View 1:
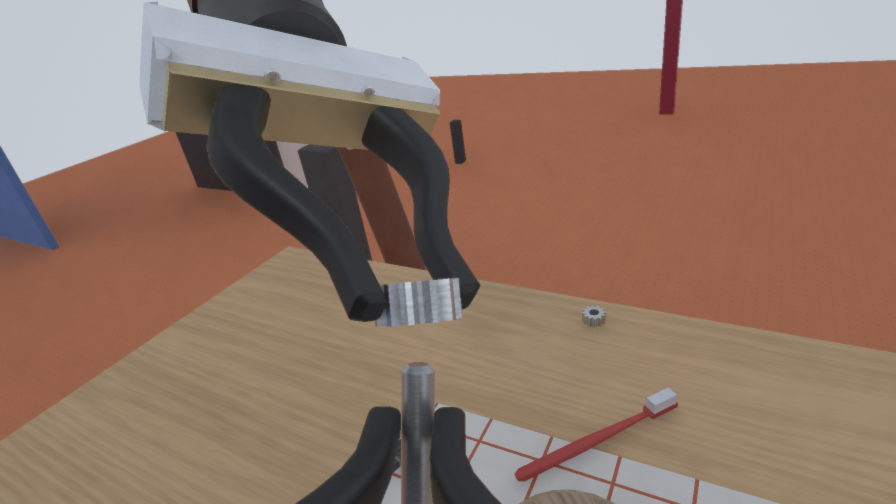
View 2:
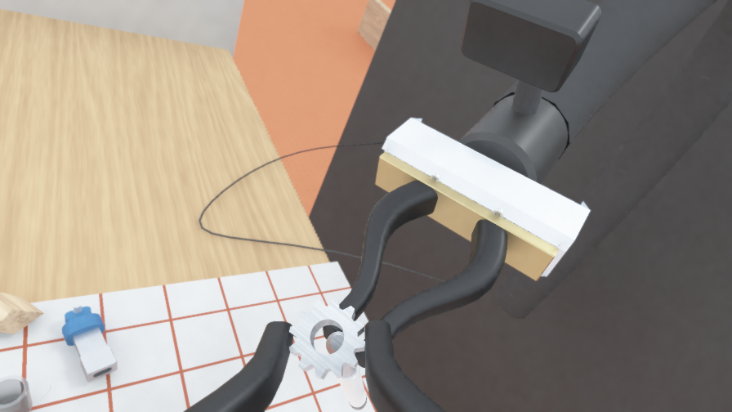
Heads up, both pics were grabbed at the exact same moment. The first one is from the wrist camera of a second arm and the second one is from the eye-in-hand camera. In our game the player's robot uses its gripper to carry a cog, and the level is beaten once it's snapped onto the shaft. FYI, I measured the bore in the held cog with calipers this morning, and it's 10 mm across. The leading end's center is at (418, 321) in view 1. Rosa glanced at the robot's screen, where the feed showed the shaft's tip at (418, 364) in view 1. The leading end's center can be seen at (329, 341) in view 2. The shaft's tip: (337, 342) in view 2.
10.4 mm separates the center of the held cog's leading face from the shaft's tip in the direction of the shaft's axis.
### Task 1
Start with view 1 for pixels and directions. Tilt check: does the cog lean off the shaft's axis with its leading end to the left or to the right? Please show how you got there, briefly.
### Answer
Leading end at (418, 321)
10 mm back along its center line: (415, 282)
If it were straight, that would be at (418, 282)
The difference has a component of 3.6 px to the left
At about 3.89 px/mm, that's 3.6 / 3.89 = 0.9 mm
Its back end leans asin(0.9 / 10) = 5° that way, so its leading end points to the right
=> right
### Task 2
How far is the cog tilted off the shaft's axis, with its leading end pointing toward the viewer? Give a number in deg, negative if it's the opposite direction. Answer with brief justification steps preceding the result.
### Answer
If it were straight, the cog would be seen about 82° from end-on
It's seen about 87° from end-on
Its back end leans 87 - 82 = 5° away from the viewer, so its leading end points toward the viewer
=> 5
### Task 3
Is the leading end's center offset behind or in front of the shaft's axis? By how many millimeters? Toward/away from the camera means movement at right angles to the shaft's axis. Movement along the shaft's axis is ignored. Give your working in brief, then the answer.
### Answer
View 1: leading end at (418, 321), shaft at (418, 364)
View 2: leading end at (329, 341), shaft at (337, 342)
Let g be the gap along the axis, d the offset away from view 1's camera, and s the offset to the right in view 1
s ≈ 0.1 mm
In view 1 it looks 10.7 mm out along the axis: 0.98 g + 0.22 d = 10.7
In view 2 it looks -2.2 mm across the axis (right is positive): -0.81 d - 0.59 s = -2.2
Solving: g = 10.3 mm, d = 2.6 mm
=> 2.6 mm behind
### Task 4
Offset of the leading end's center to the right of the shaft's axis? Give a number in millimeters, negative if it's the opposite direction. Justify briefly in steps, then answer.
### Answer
Leading end at (418, 321), shaft at (418, 364)
Gap along the axis ≈ 10.4 mm
Pushed straight on, it lands at (418, 361)
Its miss has a component of 0.4 px to the right
Scale that way ≈ 3.93 px/mm
Offset = 0.4 / 3.93 = 0.1 mm
=> 0.1
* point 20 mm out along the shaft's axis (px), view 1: (418, 285)
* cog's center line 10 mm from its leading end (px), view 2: (327, 336)
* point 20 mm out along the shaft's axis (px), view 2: (331, 325)
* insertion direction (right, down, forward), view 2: [0.03, 0.52, 0.85]
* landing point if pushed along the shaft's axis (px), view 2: (333, 349)
